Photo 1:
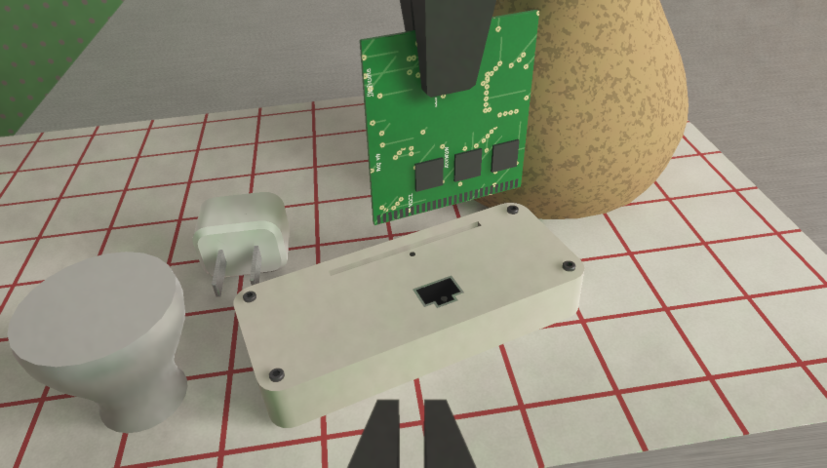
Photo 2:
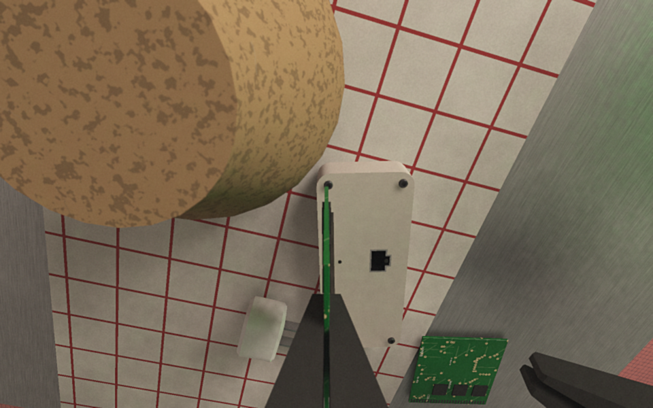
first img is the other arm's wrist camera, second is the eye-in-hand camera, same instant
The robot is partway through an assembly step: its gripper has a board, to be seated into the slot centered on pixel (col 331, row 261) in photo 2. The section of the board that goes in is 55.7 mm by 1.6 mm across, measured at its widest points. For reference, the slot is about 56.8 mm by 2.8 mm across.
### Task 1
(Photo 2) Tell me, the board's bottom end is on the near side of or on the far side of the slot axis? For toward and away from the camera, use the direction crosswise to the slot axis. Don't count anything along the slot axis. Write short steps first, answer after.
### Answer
Photo 2: leading end at (326, 243), slot at (331, 261)
Photo 1: leading end at (449, 204), slot at (407, 247)
Let g be the gap along the axis, d the offset away from photo 2's camera, and s the offset to the right in photo 2
s ≈ -2.4 mm
In photo 2 it looks -8.6 mm out along the axis: 0.56 g + 0.83 d + 0.01 s = -8.6
In photo 1 it looks 13.7 mm out along the axis: 0.76 g - 0.23 d - 0.6 s = 13.7
Solving: g = 10.8 mm, d = -17.6 mm
Answer: near side

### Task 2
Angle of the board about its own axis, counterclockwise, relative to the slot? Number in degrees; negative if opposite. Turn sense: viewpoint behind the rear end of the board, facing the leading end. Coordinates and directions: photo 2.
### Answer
-1

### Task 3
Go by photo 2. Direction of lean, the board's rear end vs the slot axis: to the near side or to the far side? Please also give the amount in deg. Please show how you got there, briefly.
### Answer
Leading end at (326, 243)
50 mm back along its center line: (326, 317)
If it were straight, that would be at (326, 321)
The difference has a component of 4.6 px to the near side
At about 2.37 px/mm, that's 4.6 / 2.37 = 1.9 mm
Its rear end leans asin(1.9 / 50) = 2° that way, so its leading end points to the far side
Answer: 2° to the near side

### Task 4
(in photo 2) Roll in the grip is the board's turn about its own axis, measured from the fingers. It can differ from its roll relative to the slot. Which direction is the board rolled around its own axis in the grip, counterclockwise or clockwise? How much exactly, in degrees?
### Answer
0°

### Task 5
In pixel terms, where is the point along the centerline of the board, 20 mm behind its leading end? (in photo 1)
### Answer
(450, 154)

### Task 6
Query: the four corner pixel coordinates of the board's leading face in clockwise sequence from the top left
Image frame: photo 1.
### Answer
(375, 222), (516, 185), (518, 187), (376, 225)

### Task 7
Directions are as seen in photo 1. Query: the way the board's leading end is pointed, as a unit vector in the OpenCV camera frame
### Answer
[0.02, 0.79, 0.61]

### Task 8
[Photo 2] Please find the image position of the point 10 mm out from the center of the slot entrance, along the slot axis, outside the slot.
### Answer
(332, 273)

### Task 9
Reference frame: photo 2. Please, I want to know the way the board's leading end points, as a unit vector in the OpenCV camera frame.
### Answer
[0.00, -0.37, 0.93]

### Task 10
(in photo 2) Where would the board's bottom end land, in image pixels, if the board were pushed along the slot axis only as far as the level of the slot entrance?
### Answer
(326, 232)

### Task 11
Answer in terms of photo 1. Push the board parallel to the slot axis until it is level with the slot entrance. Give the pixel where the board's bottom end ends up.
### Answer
(449, 228)

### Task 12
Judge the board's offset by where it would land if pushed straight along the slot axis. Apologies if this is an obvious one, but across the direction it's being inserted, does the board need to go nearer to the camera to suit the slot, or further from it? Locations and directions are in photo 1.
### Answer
nearer

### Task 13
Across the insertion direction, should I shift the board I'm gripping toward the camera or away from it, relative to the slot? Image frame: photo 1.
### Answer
I should shift it toward the camera.
